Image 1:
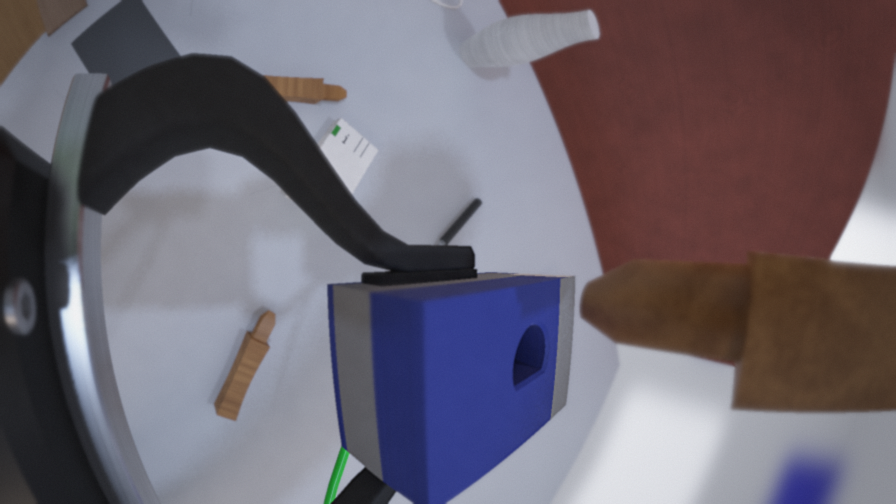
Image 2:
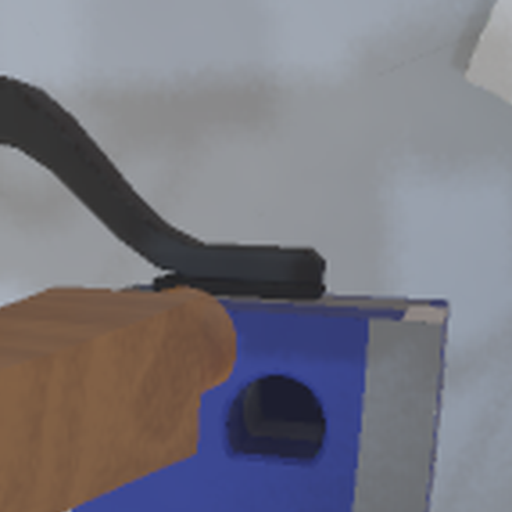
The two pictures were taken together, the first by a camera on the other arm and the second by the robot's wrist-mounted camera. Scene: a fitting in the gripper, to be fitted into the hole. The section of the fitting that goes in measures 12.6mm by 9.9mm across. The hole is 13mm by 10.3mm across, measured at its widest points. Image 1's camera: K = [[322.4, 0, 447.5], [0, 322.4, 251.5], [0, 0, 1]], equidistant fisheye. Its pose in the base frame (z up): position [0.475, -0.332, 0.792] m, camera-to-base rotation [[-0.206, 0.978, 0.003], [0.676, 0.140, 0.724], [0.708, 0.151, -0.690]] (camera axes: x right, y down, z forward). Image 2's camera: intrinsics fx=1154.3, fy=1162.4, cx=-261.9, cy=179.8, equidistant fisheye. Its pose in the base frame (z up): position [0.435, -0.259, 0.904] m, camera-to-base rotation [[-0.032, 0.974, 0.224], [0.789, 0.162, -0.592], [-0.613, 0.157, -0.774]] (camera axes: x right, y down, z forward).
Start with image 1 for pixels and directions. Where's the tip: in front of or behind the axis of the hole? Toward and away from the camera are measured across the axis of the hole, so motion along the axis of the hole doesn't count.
in front

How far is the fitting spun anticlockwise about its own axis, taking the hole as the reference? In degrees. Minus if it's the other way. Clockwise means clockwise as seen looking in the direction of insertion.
0.8

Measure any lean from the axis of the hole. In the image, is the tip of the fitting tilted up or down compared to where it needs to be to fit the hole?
up

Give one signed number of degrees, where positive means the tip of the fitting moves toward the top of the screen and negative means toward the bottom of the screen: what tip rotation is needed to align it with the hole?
-3.3

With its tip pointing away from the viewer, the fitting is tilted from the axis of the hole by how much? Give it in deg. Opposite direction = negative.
6.4

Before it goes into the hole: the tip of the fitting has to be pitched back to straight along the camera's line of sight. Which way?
Toward the lens
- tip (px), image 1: (589, 302)
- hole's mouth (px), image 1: (533, 359)
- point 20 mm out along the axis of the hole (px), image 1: (640, 377)
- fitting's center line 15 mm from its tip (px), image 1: (693, 314)
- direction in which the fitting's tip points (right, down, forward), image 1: [-0.64, -0.03, 0.77]
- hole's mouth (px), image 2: (274, 427)
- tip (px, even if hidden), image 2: (204, 335)
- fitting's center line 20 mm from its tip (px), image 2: (133, 365)
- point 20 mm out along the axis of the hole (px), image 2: (240, 465)
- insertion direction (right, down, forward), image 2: [0.60, -0.01, 0.80]
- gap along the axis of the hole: 12.3 mm
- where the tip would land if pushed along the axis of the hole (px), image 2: (228, 322)
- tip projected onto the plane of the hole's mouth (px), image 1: (515, 296)

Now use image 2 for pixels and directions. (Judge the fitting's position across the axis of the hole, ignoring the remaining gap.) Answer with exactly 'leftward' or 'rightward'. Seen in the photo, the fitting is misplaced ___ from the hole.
leftward

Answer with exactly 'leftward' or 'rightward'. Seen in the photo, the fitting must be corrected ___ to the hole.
rightward

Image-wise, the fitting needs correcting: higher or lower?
Lower

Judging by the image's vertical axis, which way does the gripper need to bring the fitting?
Down
